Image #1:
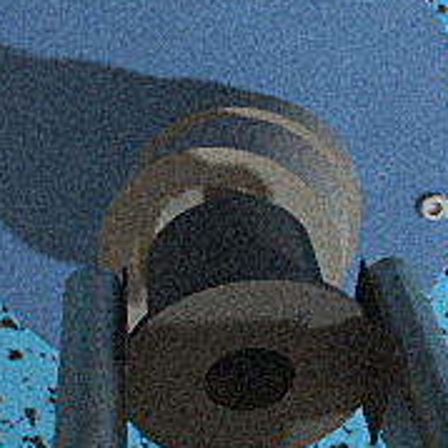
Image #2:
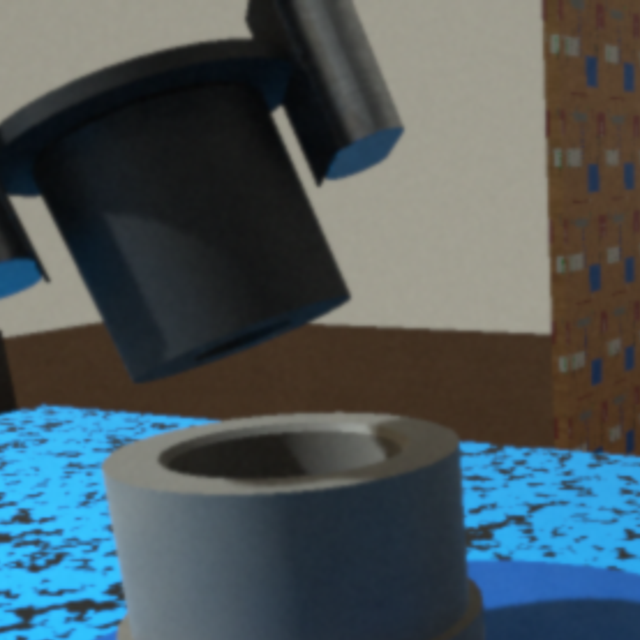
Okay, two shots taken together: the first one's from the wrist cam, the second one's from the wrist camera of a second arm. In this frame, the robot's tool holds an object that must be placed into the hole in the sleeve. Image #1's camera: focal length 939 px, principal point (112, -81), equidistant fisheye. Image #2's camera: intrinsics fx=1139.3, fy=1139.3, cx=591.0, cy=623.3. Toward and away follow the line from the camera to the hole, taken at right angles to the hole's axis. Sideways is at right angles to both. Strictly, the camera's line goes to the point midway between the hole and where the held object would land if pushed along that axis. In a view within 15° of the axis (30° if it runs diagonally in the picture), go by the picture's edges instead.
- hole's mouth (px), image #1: (217, 266)
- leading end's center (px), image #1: (229, 265)
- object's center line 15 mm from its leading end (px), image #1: (239, 322)
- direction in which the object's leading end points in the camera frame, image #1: [0.00, -0.29, 0.96]
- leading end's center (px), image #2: (244, 339)
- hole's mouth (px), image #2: (286, 447)
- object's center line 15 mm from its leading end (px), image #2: (190, 223)
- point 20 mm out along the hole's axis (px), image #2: (269, 298)
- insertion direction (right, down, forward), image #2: [0.02, 0.93, 0.37]
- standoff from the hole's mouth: 15.9 mm
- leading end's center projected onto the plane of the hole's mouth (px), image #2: (260, 463)
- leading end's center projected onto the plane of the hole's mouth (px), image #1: (244, 233)

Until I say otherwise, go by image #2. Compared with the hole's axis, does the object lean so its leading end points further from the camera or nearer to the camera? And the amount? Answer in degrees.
nearer, 12°

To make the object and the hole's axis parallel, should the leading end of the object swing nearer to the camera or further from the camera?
further

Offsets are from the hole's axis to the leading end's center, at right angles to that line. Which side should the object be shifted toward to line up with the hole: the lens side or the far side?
the far side

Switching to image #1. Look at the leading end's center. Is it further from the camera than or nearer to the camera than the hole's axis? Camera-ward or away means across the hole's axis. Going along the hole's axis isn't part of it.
nearer

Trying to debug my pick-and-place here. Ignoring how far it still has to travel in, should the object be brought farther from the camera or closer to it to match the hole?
Farther
